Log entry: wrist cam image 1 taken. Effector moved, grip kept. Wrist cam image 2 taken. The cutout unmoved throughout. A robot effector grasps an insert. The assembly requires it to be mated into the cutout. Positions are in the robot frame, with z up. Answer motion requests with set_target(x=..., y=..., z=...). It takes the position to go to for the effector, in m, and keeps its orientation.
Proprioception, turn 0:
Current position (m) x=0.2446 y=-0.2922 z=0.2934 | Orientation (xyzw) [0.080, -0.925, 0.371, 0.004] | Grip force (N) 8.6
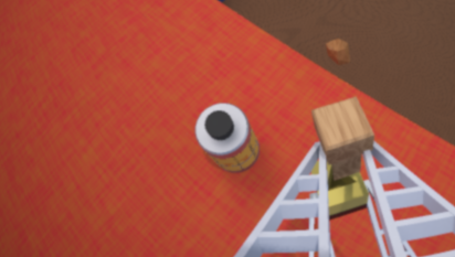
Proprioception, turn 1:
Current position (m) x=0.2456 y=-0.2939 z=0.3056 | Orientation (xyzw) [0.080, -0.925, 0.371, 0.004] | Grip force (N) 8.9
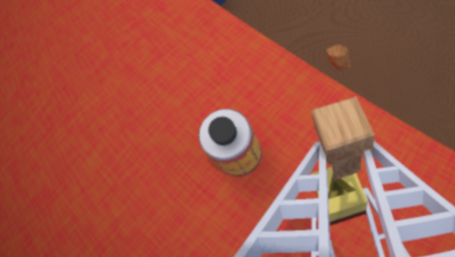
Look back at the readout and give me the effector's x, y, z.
x=0.2456 y=-0.2939 z=0.3056

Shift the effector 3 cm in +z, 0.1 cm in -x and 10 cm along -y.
set_target(x=0.2446, y=-0.3939, z=0.3356)

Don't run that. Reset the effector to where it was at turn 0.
set_target(x=0.2446, y=-0.2922, z=0.2934)
